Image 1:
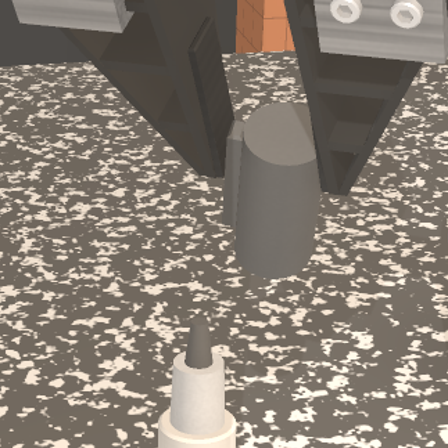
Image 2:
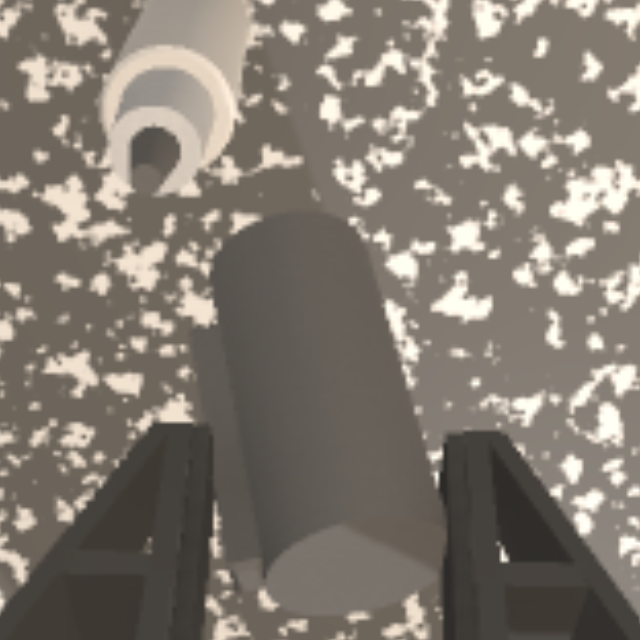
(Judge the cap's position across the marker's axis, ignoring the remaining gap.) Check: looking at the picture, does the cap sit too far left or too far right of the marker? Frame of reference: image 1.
Too far right

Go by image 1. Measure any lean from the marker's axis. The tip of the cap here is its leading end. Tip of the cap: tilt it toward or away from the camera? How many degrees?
Toward, 26°

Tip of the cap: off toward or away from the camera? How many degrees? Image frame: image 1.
Away, 26°

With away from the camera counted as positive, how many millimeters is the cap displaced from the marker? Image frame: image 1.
-6.1 mm
